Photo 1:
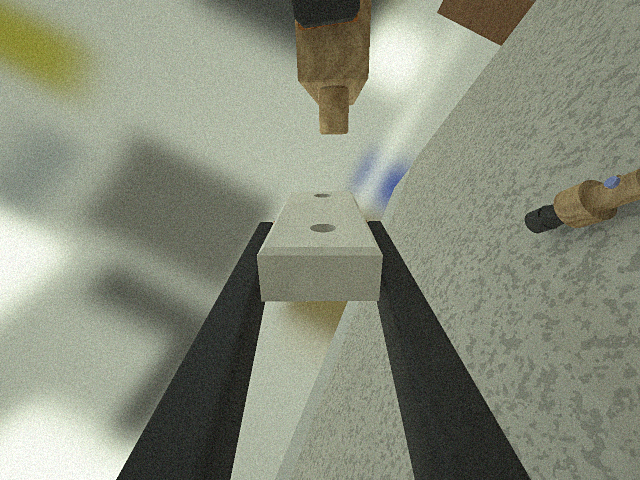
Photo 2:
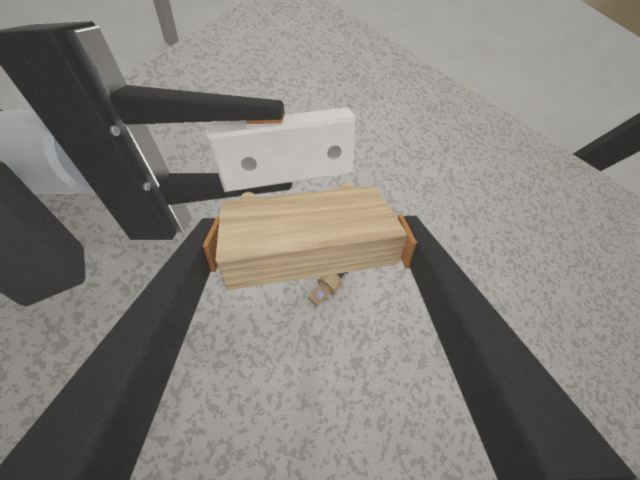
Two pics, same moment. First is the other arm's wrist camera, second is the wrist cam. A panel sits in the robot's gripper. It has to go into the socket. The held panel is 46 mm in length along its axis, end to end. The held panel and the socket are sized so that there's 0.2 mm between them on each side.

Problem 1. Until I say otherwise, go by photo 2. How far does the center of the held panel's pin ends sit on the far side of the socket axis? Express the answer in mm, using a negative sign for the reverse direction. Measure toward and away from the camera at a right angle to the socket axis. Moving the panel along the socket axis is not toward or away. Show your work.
Photo 2: leading end at (298, 193), socket at (292, 158)
Photo 1: leading end at (335, 133), socket at (322, 208)
Let g be the gap along the axis, d the offset away from photo 2's camera, and s the offset to the right in photo 2
s ≈ -2.2 mm
In photo 2 it looks 16.7 mm out along the axis: 0.46 g + 0.89 d + 0.01 s = 16.7
In photo 1 it looks 26.7 mm out along the axis: 0.97 g + 0.04 d + 0.26 s = 26.7
Solving: g = 27.9 mm, d = 4.3 mm
=> 4.3
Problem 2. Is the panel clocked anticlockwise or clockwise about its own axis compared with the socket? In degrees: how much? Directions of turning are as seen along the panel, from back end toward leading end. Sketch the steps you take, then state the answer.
Across its leading end, its midline runs from (240, 199) to (352, 188)
Matched to the socket, that would run from (241, 202) to (352, 185)
So it's rolled about 3° clockwise
=> Clockwise, 3°
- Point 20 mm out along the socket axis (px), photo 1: (322, 156)
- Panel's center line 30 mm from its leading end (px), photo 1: (334, 31)
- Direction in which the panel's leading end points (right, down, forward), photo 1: [0.02, 0.93, 0.37]
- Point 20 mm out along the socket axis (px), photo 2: (298, 176)
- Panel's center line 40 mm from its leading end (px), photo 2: (314, 250)
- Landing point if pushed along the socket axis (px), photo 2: (290, 166)
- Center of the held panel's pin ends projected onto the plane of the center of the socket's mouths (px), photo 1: (334, 209)
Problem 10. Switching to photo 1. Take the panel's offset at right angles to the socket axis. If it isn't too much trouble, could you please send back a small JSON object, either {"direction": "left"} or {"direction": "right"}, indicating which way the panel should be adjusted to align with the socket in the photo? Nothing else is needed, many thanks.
{"direction": "left"}
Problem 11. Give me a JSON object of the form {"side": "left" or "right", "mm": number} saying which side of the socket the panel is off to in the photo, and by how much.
{"side": "right", "mm": 4.5}
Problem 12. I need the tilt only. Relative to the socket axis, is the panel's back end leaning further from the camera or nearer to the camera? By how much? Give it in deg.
0°
